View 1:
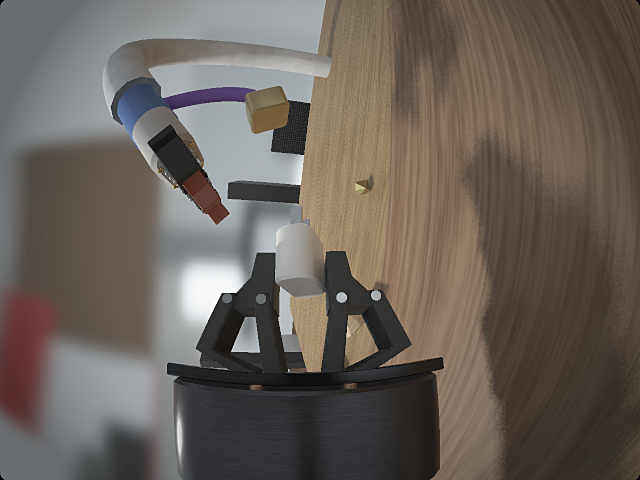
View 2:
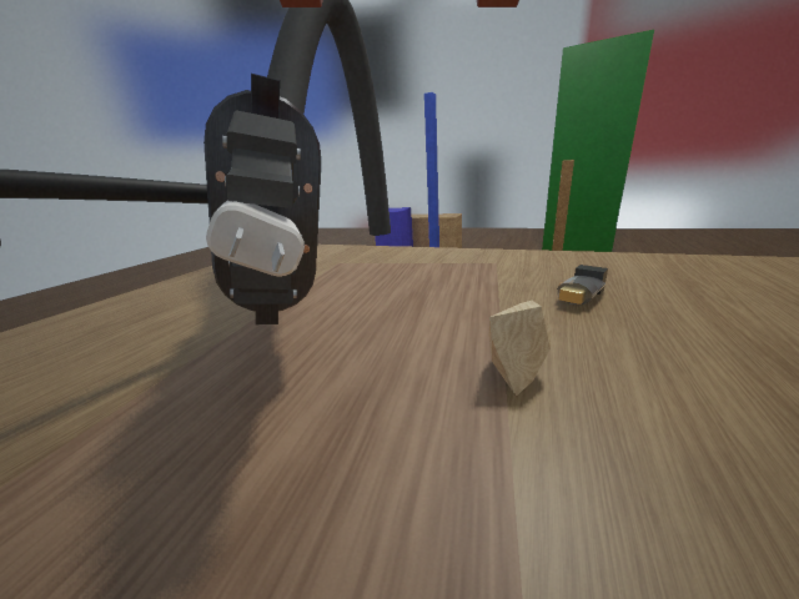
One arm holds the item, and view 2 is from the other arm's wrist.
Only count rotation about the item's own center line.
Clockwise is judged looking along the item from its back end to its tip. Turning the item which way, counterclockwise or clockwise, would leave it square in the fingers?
Clockwise
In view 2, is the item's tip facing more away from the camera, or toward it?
Toward
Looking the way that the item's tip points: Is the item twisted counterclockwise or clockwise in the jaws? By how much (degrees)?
Counterclockwise, 19°
